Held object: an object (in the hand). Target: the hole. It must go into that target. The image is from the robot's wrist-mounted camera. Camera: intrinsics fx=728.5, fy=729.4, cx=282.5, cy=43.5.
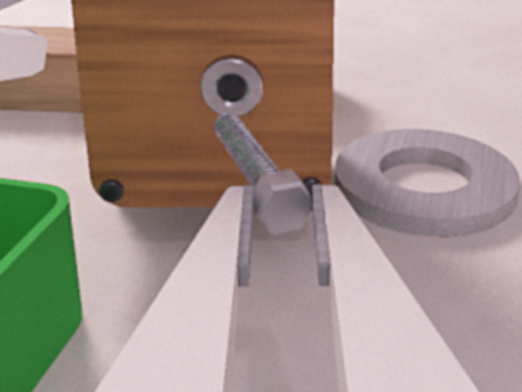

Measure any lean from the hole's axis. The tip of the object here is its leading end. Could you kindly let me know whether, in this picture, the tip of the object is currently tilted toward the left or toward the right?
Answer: The tip is tilted toward the left.

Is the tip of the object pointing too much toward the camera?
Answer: No

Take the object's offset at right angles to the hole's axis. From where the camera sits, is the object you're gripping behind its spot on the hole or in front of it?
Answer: Behind
